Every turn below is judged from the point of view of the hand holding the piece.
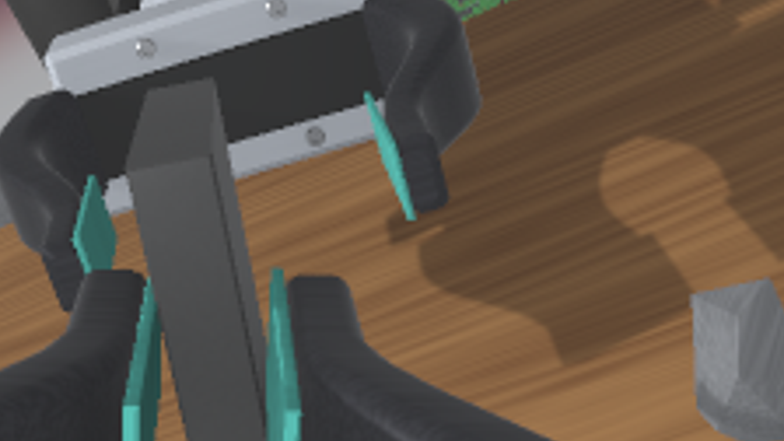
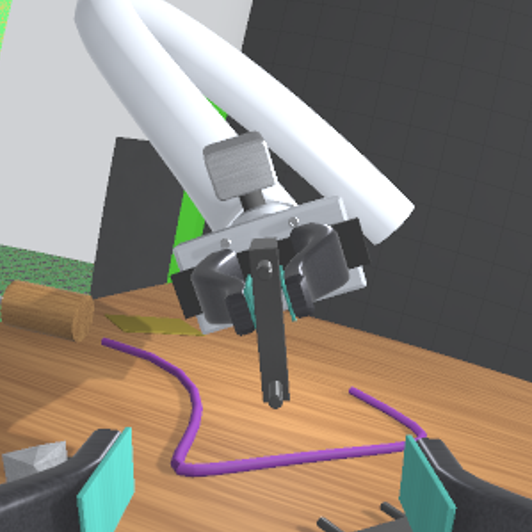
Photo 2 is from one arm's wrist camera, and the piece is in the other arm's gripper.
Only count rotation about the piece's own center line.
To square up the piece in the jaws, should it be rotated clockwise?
Yes
